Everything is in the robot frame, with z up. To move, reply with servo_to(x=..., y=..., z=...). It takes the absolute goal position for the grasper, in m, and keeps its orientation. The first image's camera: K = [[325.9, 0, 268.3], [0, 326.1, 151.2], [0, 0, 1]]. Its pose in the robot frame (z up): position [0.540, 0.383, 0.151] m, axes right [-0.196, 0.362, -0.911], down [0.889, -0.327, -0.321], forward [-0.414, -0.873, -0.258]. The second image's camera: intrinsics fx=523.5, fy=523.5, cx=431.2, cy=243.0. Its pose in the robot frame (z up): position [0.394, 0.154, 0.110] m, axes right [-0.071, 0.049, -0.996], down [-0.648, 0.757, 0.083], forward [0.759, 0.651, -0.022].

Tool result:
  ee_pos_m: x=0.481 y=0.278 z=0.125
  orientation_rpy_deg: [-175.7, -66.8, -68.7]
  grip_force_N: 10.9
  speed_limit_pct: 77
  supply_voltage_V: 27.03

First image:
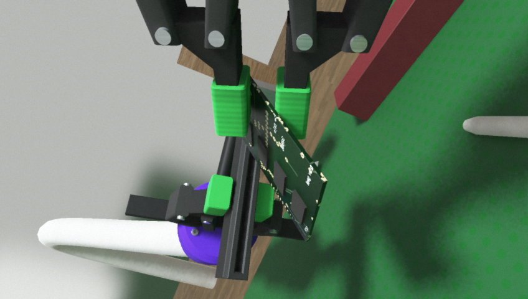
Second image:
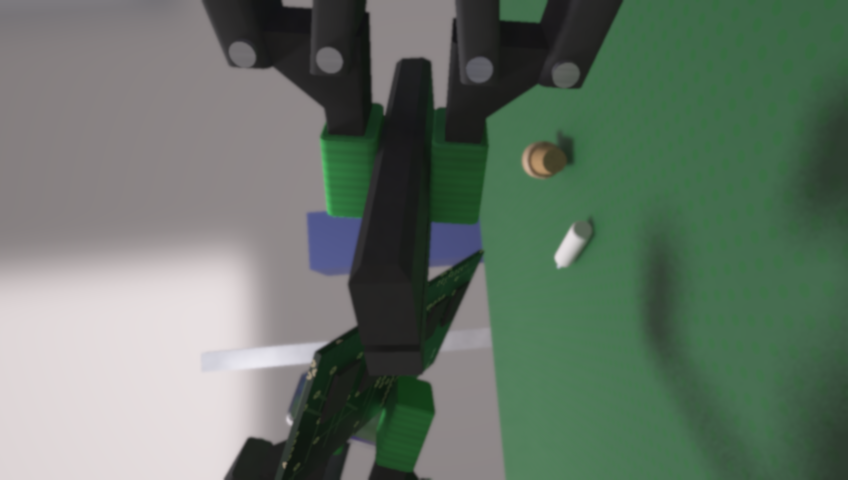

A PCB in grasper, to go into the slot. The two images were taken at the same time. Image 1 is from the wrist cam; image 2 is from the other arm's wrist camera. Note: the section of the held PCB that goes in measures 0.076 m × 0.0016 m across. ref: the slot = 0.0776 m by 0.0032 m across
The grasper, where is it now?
x=0.481 y=0.278 z=0.125
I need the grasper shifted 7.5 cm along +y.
servo_to(x=0.481, y=0.353, z=0.125)
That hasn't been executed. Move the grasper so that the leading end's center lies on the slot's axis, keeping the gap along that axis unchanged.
servo_to(x=0.486, y=0.278, z=0.126)
